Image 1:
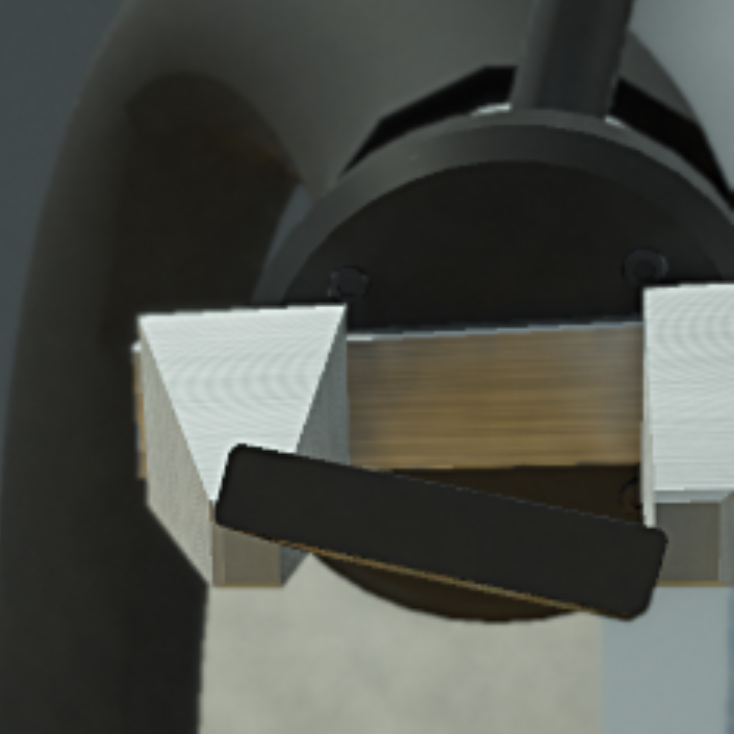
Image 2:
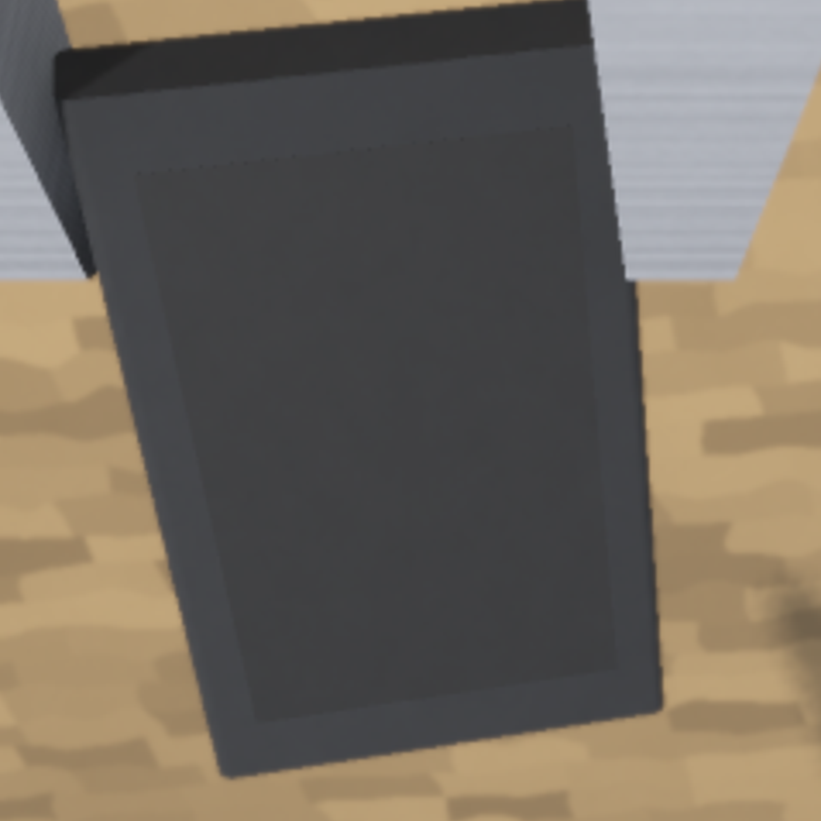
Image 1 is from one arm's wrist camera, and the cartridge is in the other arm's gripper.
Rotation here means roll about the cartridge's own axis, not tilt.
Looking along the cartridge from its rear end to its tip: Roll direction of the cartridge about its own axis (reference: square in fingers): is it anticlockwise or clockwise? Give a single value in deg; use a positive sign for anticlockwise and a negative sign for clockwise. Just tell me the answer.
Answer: 14
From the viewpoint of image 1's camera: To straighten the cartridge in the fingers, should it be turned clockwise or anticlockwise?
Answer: anticlockwise
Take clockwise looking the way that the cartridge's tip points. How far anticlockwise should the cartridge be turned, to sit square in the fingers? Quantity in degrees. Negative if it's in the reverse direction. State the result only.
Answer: -14
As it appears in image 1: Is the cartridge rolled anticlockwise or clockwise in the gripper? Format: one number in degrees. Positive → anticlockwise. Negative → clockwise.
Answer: -14
